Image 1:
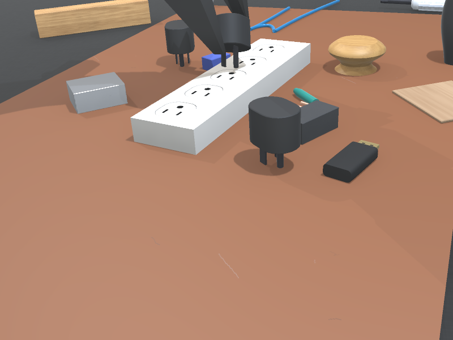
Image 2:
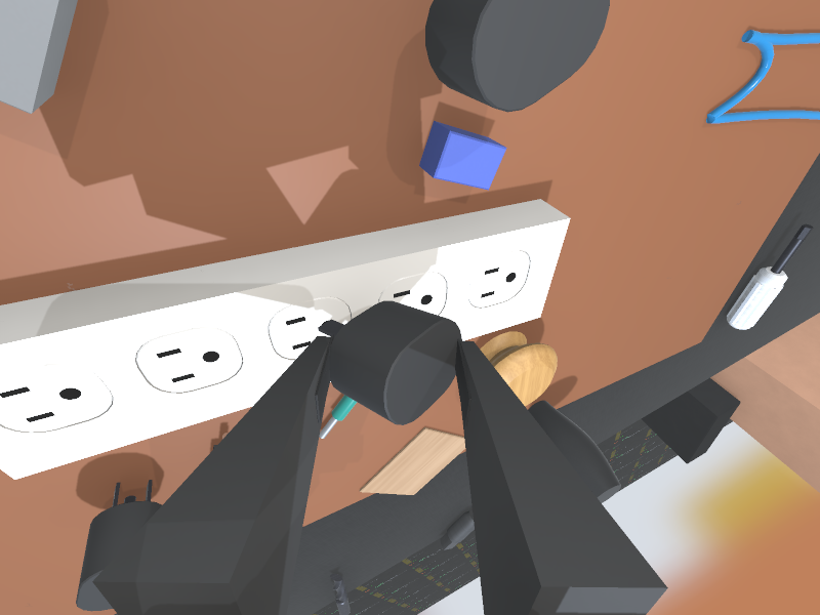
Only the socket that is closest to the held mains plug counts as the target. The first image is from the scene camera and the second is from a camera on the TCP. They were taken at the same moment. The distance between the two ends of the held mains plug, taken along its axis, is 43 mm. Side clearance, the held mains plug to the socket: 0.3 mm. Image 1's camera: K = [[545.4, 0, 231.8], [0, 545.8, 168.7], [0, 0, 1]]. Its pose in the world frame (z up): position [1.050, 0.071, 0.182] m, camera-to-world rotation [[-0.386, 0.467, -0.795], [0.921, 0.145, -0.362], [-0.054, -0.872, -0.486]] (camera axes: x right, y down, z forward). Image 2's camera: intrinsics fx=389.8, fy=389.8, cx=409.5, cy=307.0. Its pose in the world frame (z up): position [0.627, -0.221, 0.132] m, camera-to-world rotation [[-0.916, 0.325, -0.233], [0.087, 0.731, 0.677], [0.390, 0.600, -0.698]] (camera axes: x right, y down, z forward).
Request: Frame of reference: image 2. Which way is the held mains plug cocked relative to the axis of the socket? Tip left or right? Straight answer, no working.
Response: Left

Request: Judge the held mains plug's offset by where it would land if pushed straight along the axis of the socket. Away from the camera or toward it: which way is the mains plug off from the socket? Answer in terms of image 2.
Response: away

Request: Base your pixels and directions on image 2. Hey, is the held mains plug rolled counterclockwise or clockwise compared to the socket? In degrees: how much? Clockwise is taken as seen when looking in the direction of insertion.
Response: Counterclockwise, 0.1°

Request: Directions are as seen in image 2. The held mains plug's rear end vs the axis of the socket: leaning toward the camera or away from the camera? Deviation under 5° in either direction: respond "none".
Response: Toward

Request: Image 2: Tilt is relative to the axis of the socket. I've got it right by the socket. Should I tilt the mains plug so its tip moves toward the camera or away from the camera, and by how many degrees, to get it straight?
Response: Tip toward the camera, 10.8°

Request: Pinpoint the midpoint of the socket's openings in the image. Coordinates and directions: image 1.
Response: (228, 75)

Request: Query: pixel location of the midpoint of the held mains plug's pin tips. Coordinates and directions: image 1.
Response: (232, 66)

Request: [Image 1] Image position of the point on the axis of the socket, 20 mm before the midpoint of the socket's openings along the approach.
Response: (226, 53)

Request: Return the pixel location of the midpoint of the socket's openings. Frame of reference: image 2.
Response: (312, 329)

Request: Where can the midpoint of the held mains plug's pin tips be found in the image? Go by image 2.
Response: (339, 332)

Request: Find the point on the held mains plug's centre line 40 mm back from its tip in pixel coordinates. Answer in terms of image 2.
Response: (421, 368)

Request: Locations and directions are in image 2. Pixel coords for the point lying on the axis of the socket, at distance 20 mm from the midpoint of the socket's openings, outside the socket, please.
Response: (325, 367)

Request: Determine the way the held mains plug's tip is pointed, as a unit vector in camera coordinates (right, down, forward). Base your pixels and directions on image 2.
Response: [-0.75, -0.24, 0.62]

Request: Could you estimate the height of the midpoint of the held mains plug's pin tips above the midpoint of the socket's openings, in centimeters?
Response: 0.51 cm

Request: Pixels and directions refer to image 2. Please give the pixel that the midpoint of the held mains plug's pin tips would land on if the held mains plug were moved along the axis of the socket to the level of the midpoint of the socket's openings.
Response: (335, 323)

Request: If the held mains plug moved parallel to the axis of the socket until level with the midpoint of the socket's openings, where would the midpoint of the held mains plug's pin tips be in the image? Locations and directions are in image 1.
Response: (233, 72)

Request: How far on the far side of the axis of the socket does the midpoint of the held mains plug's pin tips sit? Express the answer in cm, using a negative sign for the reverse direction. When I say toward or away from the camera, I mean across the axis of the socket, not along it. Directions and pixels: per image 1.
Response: 0.77

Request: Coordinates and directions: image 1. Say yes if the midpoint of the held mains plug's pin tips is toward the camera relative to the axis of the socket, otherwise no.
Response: No
